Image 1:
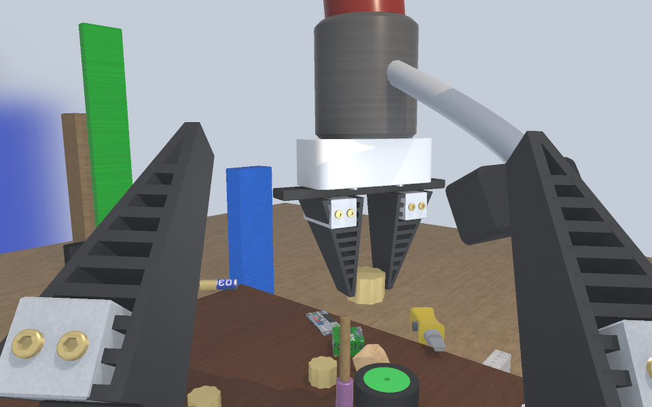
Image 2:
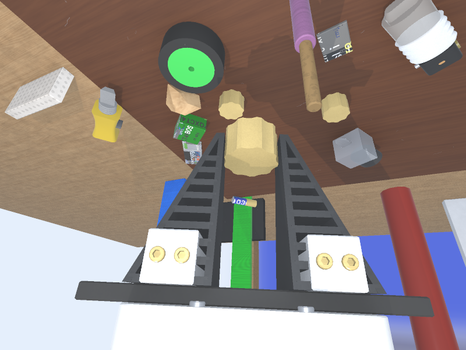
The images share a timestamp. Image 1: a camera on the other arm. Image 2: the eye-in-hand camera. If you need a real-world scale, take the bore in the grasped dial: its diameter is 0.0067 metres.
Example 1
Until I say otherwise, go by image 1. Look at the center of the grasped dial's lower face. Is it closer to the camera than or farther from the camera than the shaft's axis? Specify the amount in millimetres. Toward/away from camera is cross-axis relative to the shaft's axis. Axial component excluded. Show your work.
Image 1: leading end at (365, 297), shaft at (345, 315)
Image 2: leading end at (251, 133), shaft at (314, 107)
Let g be the gap along the axis, d the offset away from image 1's camera, and s the offset to the right in image 1
s ≈ 12.3 mm
In image 1 it looks 12.2 mm out along the axis: 0.92 g + 0.4 d - 0.01 s = 12.2
In image 2 it looks -31.1 mm across the axis (right is positive): -0.8 d - 0.6 s = -31.1
Solving: g = 0.5 mm, d = 29.6 mm
Answer: Farther, 29.6 mm

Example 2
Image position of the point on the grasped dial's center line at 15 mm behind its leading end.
(365, 275)

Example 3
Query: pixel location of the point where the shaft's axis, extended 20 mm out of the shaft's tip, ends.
(345, 284)

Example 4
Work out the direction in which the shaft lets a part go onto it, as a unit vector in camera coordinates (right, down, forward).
[0.00, 0.99, 0.17]

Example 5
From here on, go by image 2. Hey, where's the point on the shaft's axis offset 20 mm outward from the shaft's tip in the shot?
(320, 146)

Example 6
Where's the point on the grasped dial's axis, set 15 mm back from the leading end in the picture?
(250, 159)

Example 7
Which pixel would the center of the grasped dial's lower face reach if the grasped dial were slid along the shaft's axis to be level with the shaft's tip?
(251, 133)

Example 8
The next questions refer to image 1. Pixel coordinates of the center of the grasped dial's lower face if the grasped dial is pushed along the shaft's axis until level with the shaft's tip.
(365, 297)

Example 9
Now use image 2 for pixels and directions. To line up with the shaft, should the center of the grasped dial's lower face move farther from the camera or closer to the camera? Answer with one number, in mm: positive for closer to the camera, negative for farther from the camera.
+13.3

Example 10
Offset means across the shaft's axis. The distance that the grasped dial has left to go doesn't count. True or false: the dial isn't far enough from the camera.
False
